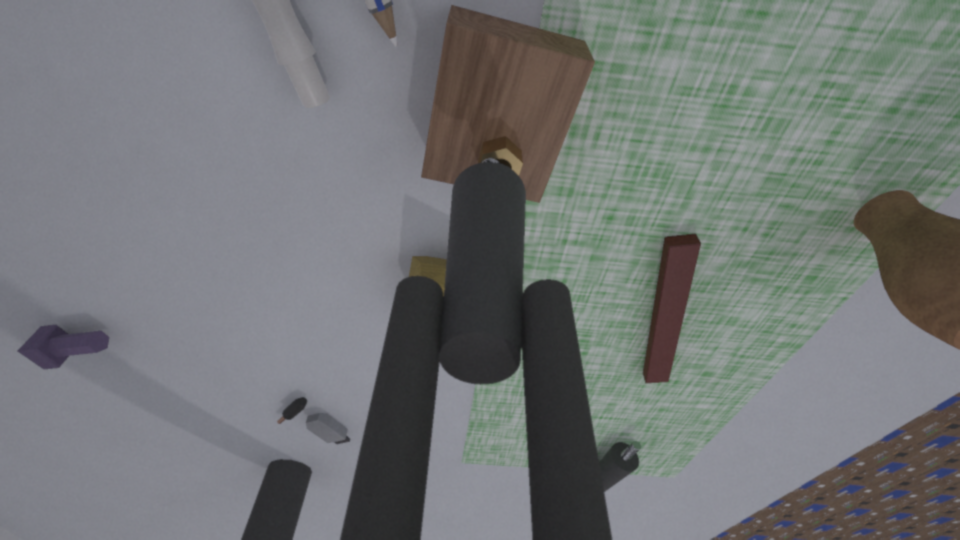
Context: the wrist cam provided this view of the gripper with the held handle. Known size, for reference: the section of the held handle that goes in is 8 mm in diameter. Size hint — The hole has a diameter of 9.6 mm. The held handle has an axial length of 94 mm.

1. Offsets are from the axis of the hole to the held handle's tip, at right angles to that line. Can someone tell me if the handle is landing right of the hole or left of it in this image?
It's landing left of it.
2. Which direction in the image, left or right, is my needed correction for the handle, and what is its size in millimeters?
Right, 4 mm
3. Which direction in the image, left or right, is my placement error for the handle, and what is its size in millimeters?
Left, 4 mm
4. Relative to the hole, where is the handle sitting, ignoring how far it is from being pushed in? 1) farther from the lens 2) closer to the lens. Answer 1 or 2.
2
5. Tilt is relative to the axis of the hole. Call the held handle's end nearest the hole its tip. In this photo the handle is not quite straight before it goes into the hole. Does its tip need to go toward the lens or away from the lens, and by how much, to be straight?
Toward the lens, 3°
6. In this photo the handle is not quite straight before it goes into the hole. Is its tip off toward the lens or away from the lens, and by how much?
Away from the lens, 3°
